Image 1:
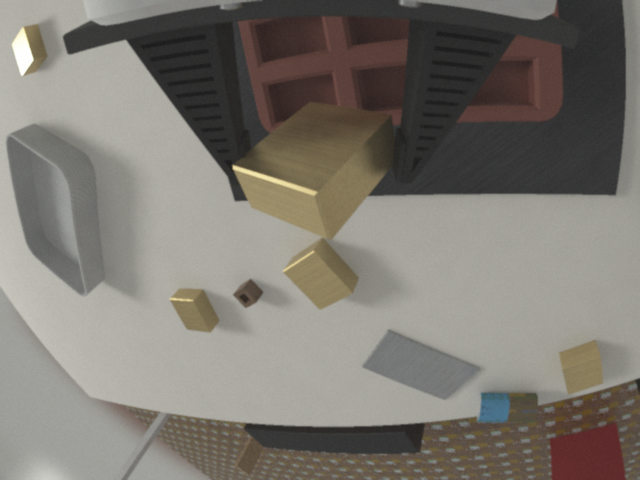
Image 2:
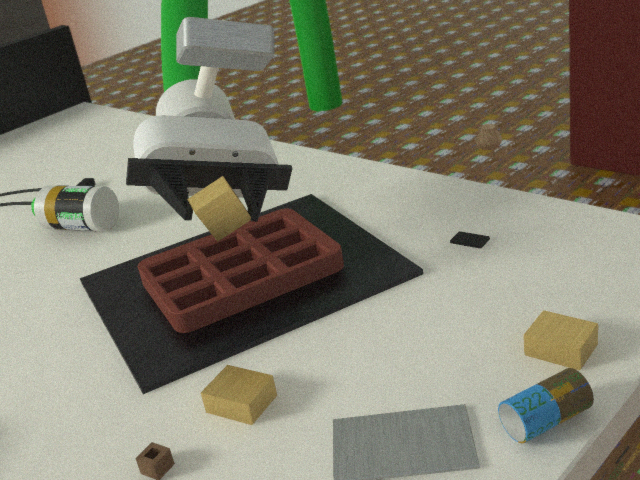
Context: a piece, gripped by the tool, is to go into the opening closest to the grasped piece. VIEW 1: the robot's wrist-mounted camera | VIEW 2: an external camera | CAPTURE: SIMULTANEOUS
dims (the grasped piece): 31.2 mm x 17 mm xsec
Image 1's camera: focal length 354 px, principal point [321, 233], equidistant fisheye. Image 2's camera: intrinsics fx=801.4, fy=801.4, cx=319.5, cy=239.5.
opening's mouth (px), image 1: [395, 88]
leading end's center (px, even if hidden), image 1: [353, 128]
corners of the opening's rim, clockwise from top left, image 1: [355, 70], [431, 63], [436, 108], [362, 113]
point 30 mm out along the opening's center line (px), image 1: [386, 97]
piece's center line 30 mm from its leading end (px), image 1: [297, 182]
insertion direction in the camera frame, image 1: [0.31, -0.50, 0.81]
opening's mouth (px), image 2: [251, 273]
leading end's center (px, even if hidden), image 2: [231, 223]
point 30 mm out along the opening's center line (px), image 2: [244, 241]
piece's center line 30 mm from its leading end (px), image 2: [213, 200]
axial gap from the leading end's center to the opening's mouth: 51.2 mm
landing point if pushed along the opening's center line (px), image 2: [244, 281]
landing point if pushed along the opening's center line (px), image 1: [378, 103]
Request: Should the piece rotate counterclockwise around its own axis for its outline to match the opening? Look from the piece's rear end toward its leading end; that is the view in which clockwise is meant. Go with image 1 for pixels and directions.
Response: yes
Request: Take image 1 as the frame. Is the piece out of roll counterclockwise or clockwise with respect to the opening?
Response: clockwise
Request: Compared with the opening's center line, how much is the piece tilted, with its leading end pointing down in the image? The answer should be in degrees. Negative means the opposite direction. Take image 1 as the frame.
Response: -20
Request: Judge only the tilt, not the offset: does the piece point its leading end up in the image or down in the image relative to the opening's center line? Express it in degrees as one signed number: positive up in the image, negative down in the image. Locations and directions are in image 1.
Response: 20
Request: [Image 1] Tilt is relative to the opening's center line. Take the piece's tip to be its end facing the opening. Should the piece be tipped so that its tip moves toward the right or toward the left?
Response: Its tip should move toward the left.
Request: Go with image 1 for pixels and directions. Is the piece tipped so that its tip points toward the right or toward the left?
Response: Its tip points toward the right.
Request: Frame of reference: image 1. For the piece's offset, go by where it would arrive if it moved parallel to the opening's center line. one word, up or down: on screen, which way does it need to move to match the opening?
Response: up
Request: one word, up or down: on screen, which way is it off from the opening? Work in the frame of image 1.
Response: down
